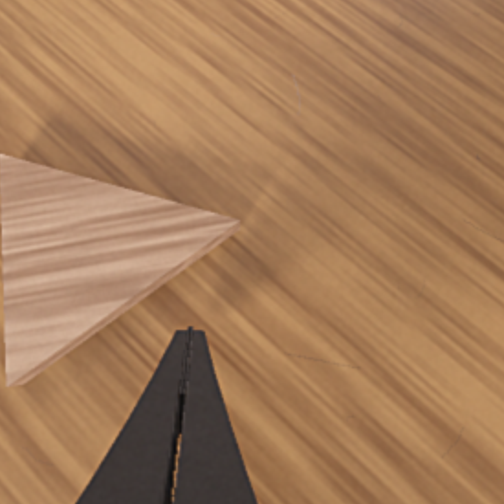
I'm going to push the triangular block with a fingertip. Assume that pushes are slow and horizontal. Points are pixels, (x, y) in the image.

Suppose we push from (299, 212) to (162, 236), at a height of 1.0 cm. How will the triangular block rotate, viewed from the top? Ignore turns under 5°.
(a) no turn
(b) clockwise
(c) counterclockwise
a
